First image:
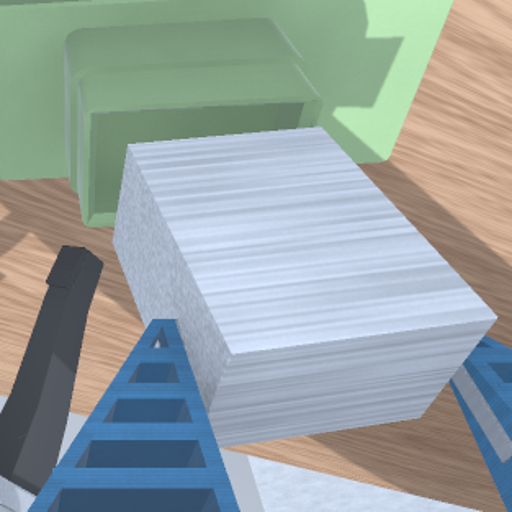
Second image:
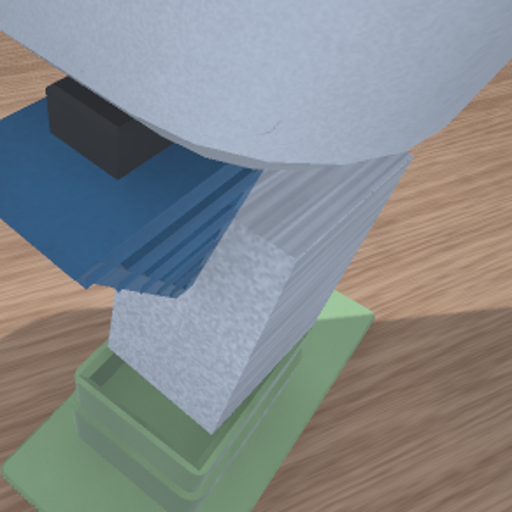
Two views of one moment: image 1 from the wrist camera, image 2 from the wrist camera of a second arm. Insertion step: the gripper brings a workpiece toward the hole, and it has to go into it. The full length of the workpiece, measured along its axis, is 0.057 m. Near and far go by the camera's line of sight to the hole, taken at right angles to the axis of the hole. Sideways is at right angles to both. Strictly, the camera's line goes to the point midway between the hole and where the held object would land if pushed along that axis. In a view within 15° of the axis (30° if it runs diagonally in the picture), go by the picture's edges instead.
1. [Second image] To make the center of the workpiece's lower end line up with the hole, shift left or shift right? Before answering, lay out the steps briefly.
Leading end at [216, 335], hole at [198, 348]
Gap along the axis ≈ 5.1 mm
Pushed straight in, it lands at [213, 345]
Its miss has a component of 13.3 px right
Scale that way ≈ 3.57 px/mm
Offset = 13.3 / 3.57 = 3.7 mm
Answer: left
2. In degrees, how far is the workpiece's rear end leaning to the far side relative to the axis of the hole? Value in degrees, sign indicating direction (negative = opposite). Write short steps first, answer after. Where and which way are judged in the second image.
Leading end at [216, 335]
50 mm back along its center line: [274, 184]
If it were straight, that would be at [257, 201]
The difference has a component of 22.1 px to the far side
At about 3.33 px/mm, that's 22.1 / 3.33 = 6.6 mm
Its rear end leans asin(6.6 / 50) = 8° that way, so its leading end points to the near side
Answer: 8
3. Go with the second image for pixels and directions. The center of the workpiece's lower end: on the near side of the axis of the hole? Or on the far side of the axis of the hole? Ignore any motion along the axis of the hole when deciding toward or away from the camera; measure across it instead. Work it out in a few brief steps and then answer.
The second image: leading end at [216, 335], hole at [198, 348]
The first image: leading end at [211, 186], hole at [193, 167]
Let g be the gap along the axis, d the offset away from the second image's camera, and s the offset to the right in the second image
s ≈ 3.7 mm
In the second image it looks 4.7 mm out along the axis: 0.52 g + 0.85 d - 0.02 s = 4.7
In the first image it looks 6.2 mm out along the axis: 0.7 g + 0.71 s = 6.2
Solving: g = 5.1 mm, d = 2.5 mm
Answer: far side
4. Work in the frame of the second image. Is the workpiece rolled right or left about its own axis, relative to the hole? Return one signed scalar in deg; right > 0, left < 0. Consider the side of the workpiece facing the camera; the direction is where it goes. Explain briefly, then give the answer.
Across its leading end, its midline runs from [169, 300] to [267, 374]
Matched to the hole, that would run from [167, 302] to [270, 371]
So it's rolled about 4° left
Answer: -4
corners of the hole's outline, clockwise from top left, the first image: [98, 118], [307, 107], [278, 210], [94, 218]
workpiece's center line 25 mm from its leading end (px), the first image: [256, 259]
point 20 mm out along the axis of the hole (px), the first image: [214, 222]
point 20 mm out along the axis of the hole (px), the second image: [209, 308]
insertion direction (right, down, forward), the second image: [-0.06, 0.59, 0.81]
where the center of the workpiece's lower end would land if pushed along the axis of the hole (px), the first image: [206, 173]
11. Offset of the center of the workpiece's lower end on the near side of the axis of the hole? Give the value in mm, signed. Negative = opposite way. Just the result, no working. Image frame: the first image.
-3.8
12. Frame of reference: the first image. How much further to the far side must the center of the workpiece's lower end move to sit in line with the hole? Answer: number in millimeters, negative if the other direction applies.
-3.8
